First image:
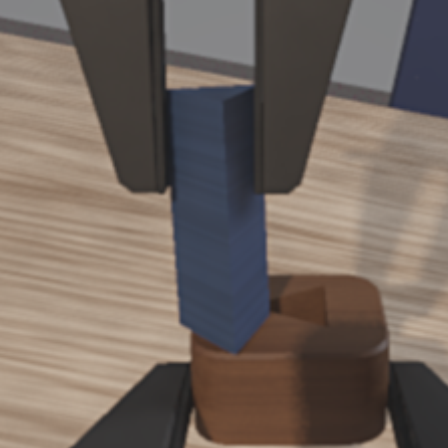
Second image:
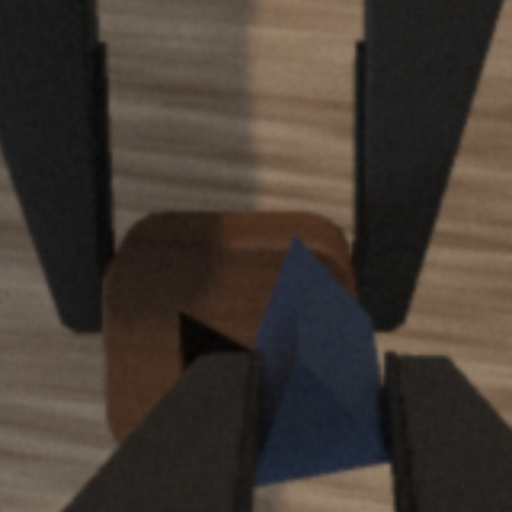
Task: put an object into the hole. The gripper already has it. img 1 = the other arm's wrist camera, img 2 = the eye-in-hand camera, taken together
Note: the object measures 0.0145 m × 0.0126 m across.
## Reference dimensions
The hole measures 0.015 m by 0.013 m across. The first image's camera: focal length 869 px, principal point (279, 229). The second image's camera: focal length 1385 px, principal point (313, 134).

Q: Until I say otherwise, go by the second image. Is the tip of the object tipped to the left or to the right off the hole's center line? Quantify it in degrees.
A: Left, 1°
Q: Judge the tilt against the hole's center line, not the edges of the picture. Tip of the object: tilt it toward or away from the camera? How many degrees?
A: Away, 3°
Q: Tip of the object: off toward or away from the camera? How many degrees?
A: Toward, 3°
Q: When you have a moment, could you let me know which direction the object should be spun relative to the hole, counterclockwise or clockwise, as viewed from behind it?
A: Counterclockwise
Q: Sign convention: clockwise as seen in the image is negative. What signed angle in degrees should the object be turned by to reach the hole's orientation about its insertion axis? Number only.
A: 19
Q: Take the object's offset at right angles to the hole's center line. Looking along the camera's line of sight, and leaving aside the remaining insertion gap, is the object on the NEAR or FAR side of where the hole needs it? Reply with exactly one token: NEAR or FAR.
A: NEAR
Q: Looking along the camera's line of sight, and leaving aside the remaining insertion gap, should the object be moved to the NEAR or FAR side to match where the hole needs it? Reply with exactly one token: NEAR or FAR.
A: FAR
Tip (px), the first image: (227, 330)
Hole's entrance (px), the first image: (300, 305)
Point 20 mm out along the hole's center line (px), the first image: (299, 191)
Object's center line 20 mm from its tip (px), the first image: (221, 207)
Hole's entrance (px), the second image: (215, 367)
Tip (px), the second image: (307, 297)
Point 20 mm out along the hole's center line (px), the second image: (203, 431)
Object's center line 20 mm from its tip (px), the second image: (310, 363)
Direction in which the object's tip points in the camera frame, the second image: [-0.02, -0.24, 0.97]
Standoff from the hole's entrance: 0 mm
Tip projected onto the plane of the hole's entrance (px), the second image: (307, 296)
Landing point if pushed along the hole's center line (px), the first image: (228, 333)
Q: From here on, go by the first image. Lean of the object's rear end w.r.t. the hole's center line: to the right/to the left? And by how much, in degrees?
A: Left, 1°
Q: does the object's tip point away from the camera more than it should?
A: no
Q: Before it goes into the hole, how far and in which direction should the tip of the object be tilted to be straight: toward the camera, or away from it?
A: 4° away from the camera
